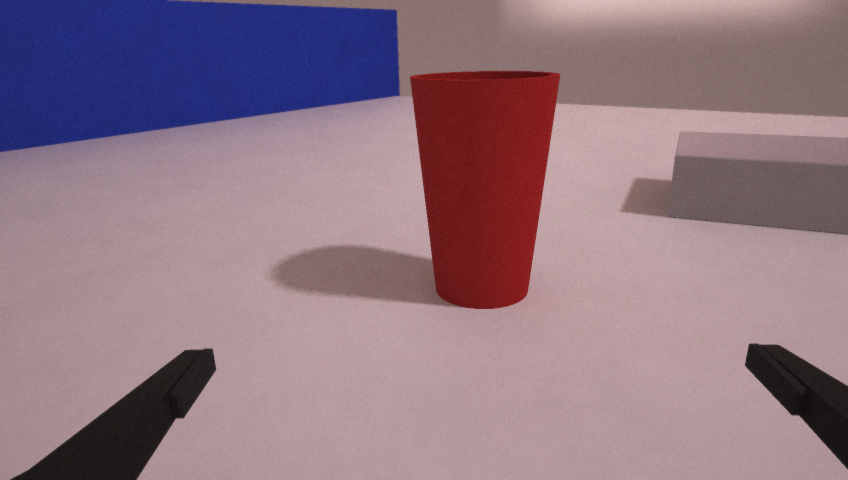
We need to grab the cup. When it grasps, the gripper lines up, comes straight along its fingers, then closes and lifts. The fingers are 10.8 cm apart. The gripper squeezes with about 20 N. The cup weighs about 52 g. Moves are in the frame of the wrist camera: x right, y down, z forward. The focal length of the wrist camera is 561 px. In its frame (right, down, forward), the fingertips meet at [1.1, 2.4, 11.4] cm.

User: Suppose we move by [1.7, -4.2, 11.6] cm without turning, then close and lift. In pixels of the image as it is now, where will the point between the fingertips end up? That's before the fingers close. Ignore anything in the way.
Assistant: [490, 195]

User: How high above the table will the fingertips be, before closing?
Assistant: 5.1 cm

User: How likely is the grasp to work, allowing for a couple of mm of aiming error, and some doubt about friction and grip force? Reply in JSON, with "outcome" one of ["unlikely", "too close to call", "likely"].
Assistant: {"outcome": "unlikely"}
